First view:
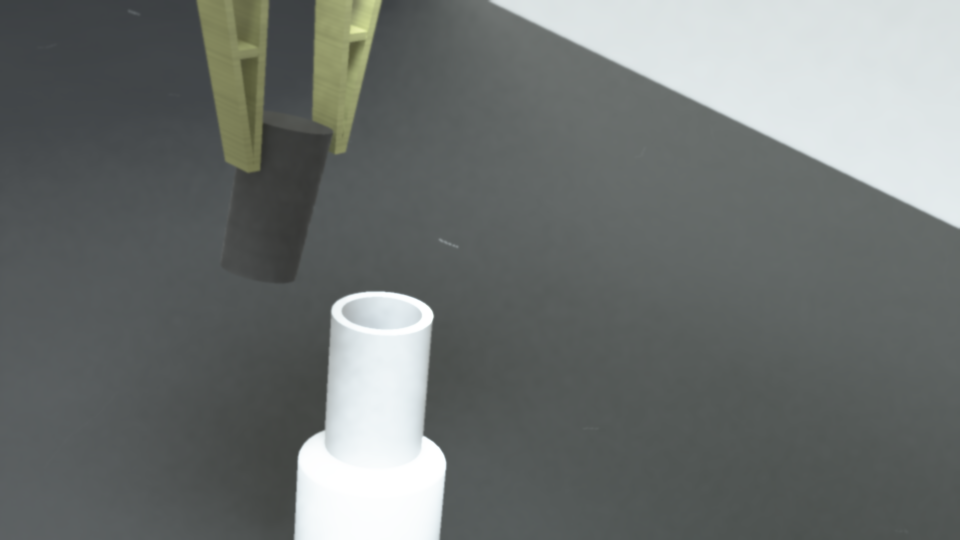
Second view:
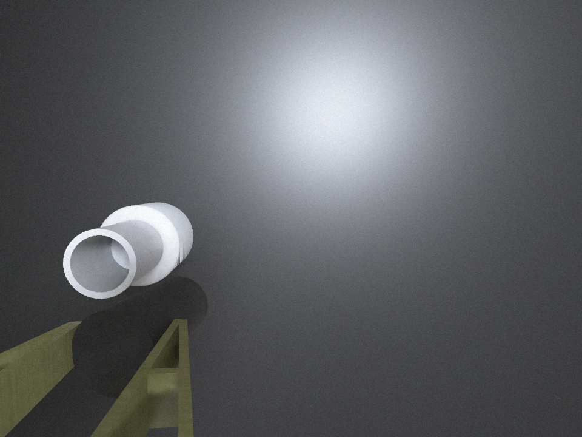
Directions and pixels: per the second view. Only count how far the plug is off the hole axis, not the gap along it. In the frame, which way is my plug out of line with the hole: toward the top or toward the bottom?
bottom

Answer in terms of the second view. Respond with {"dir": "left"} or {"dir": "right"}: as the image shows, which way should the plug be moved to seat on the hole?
{"dir": "left"}

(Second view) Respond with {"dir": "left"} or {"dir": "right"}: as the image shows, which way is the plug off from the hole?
{"dir": "right"}

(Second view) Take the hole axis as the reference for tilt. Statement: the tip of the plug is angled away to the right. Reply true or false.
true
